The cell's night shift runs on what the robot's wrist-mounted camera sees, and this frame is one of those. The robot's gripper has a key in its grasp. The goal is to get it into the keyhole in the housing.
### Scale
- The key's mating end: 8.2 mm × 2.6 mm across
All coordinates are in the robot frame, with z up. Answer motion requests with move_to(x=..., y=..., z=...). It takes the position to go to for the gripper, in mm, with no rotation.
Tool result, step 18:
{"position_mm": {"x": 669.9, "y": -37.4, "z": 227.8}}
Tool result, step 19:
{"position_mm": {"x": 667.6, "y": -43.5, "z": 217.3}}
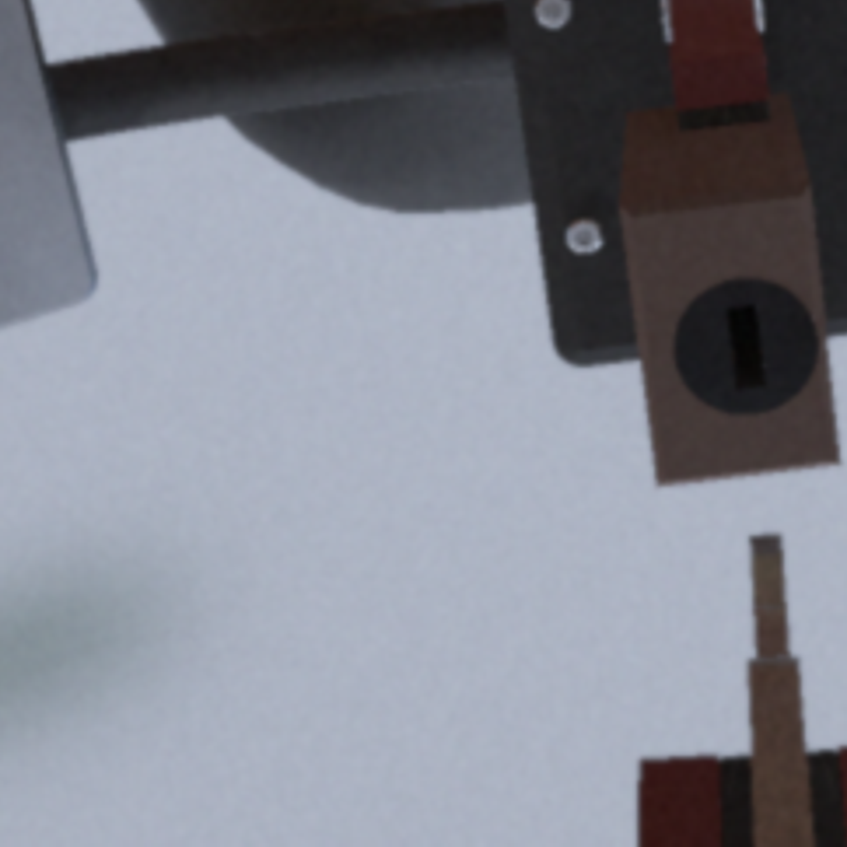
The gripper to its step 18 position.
move_to(x=669.9, y=-37.4, z=227.8)

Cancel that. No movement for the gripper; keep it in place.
move_to(x=667.6, y=-43.5, z=217.3)
